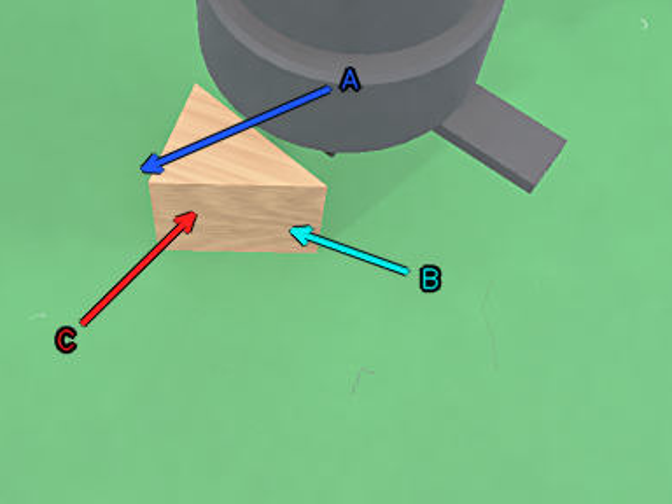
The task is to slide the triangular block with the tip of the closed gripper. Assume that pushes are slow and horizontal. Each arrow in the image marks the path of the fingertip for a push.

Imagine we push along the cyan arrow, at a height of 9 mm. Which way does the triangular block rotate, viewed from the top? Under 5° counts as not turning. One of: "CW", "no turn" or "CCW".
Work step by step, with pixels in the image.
The push goes from (405, 271) to (293, 231).
In the image, it goes mostly left.
The center of mass is at (224, 187). Projected to the push's height, it's at (224, 206).
The push's line passes through the center of mass.
Pushing left, through the center of mass, slides it with almost no turn.
Answer: no turn
